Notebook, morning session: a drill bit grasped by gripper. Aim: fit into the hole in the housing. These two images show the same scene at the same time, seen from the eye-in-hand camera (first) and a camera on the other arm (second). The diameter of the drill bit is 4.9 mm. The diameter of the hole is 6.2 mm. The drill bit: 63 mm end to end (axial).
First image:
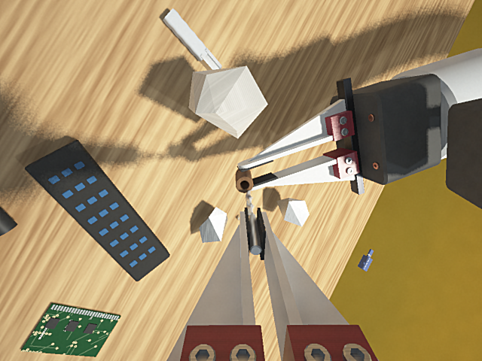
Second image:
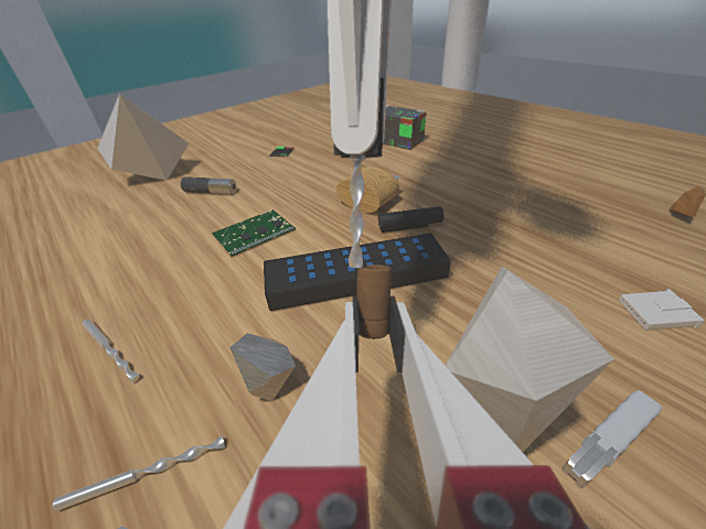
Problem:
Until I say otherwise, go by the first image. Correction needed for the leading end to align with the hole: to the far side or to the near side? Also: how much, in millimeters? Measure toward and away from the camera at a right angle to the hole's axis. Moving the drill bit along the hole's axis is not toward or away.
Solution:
Near side, 6.1 mm

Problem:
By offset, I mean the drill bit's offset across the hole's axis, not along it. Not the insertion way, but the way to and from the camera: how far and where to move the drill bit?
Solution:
6.1 mm closer to the camera

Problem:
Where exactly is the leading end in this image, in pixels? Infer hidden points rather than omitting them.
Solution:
(248, 193)

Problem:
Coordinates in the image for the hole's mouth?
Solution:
(244, 185)

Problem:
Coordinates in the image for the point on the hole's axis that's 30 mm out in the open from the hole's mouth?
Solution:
(246, 204)

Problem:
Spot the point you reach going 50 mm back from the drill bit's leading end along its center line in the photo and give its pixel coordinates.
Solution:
(253, 233)

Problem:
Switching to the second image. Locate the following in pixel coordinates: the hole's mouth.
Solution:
(374, 267)

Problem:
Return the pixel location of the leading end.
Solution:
(355, 267)

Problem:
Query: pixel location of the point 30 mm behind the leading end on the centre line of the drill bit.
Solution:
(357, 176)

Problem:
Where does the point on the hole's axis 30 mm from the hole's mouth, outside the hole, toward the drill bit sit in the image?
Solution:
(376, 177)

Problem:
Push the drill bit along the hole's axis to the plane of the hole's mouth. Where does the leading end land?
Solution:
(355, 267)

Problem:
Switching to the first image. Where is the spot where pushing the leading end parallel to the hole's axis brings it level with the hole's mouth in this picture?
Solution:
(248, 193)

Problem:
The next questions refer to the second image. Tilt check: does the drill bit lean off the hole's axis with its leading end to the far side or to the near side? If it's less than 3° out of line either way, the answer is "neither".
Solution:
neither

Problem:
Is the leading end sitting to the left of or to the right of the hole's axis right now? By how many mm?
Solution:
Left, 6.3 mm

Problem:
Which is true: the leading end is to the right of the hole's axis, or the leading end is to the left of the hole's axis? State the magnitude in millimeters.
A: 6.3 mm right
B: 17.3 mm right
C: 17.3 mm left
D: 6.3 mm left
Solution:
D
